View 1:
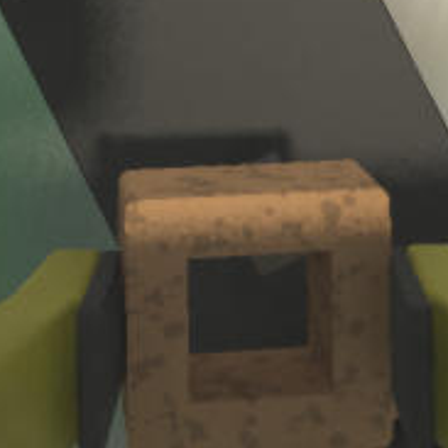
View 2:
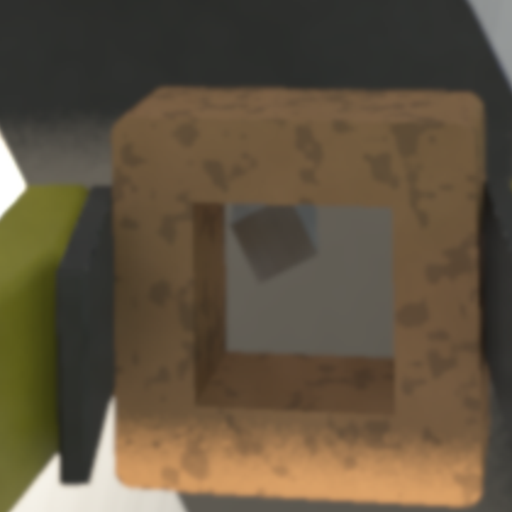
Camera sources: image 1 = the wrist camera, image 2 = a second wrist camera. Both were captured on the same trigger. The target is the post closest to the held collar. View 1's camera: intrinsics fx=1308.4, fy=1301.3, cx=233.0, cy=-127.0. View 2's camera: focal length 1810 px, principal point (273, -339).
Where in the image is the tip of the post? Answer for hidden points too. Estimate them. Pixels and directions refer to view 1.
(272, 245)

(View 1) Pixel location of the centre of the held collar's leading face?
(242, 285)

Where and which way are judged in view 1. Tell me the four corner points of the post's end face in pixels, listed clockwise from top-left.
(240, 234), (282, 212), (304, 255), (261, 277)

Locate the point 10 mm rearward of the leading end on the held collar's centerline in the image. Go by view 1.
(254, 312)

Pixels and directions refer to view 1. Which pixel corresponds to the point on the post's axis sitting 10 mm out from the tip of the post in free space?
(273, 264)

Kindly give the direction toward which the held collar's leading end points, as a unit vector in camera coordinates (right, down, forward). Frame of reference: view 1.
[-0.14, -0.01, 0.99]

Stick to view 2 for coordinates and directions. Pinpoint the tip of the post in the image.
(274, 239)

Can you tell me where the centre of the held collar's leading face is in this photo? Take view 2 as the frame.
(316, 260)

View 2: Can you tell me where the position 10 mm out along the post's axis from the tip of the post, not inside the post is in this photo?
(273, 270)

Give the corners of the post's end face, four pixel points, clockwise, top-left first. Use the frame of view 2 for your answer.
(229, 224), (288, 194), (318, 254), (259, 284)

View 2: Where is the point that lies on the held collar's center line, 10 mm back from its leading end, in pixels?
(301, 290)

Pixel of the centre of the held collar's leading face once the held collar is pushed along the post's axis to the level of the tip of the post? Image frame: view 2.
(315, 220)

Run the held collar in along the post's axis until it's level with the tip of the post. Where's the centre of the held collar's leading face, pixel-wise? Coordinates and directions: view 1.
(242, 258)

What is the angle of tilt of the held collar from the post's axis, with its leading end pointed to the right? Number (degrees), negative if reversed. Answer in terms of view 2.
9

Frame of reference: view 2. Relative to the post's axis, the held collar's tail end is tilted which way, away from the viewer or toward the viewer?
Toward

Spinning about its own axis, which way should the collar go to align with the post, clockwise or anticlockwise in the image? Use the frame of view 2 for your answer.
It should go anticlockwise.

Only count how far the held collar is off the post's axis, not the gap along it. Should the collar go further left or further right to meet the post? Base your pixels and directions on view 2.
left

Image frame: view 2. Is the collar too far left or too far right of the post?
right

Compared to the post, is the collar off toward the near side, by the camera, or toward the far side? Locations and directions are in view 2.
Toward the near side, 2 mm.

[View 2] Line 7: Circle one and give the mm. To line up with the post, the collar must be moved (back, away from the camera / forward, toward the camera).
Back, away from the camera, 2 mm

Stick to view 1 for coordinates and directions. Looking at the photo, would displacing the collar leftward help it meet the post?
No
